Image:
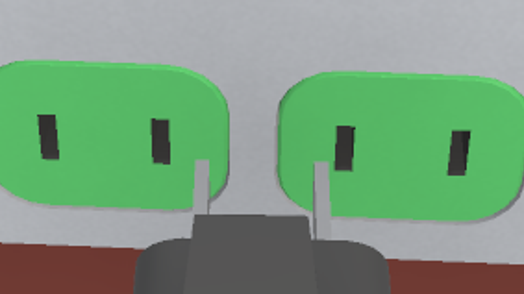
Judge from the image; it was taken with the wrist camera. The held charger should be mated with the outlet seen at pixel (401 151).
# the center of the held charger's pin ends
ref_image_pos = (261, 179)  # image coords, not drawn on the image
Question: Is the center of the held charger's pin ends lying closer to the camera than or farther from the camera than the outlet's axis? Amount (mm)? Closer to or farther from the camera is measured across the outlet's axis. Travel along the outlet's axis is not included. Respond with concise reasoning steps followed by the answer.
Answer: Tip at (261, 179), outlet at (401, 151)
Gap along the axis ≈ 6.6 mm
Pushed straight in, it lands at (263, 138)
Its miss has a component of 10.9 px closer to the camera
Scale that way ≈ 6.62 px/mm
Offset = 10.9 / 6.62 = 1.6 mm
Answer: closer, 1.6 mm
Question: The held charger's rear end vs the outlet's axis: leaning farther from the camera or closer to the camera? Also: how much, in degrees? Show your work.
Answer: If it were straight, the held charger would be seen about 44° from end-on
It's seen about 45° from end-on
Its rear end leans 45 - 44 = 1° farther from the camera, so its tip points closer to the camera
Answer: farther, 1°
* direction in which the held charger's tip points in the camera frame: [0.02, -0.62, 0.79]
